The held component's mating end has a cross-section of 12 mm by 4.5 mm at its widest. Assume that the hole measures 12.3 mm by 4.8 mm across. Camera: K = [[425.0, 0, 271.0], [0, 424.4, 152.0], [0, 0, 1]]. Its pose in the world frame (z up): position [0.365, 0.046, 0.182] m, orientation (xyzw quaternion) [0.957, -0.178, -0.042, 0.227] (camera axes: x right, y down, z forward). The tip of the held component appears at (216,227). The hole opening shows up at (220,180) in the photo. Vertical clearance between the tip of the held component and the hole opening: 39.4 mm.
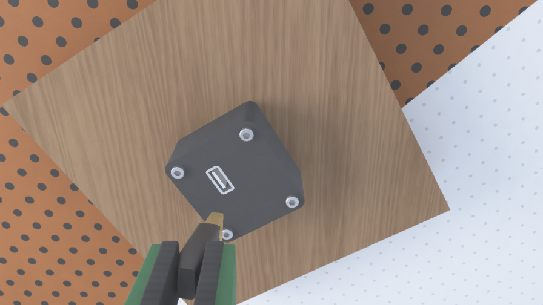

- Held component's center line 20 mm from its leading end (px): (202,254)
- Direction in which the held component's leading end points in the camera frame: [0.12, -0.27, 0.96]
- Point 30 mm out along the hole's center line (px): (211,219)
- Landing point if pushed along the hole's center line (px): (227,174)

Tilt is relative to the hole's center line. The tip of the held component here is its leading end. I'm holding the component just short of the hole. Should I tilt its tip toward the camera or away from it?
Toward the camera.

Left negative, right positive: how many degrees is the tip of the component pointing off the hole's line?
9°

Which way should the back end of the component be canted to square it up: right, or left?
It should be canted right.

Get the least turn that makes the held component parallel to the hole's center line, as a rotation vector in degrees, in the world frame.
[13, 2, 0]

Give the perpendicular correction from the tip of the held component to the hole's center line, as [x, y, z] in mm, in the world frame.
[-4.1, -1.7, 0.0]

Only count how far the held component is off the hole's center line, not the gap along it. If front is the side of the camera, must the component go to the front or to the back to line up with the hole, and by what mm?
To the back, 3.7 mm.

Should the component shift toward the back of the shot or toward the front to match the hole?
Toward the back

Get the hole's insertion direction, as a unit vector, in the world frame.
[0.00, 0.00, -1.00]

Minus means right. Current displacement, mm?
-2.5 mm

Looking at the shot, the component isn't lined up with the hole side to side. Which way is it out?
Right

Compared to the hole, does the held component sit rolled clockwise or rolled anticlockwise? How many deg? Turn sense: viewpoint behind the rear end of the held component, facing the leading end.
34 degrees clockwise

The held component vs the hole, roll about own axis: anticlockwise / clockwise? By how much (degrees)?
34 degrees clockwise

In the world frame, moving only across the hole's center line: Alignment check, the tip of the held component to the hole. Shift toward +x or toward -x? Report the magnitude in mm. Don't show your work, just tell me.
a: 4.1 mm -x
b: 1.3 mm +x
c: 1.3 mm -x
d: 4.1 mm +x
a

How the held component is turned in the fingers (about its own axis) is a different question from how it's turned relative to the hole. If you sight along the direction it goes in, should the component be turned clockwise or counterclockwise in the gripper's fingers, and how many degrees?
Counterclockwise, 4 degrees

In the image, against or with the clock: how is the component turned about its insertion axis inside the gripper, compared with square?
with the clock

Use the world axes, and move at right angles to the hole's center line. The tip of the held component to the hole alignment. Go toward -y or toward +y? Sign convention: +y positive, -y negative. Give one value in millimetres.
-1.7
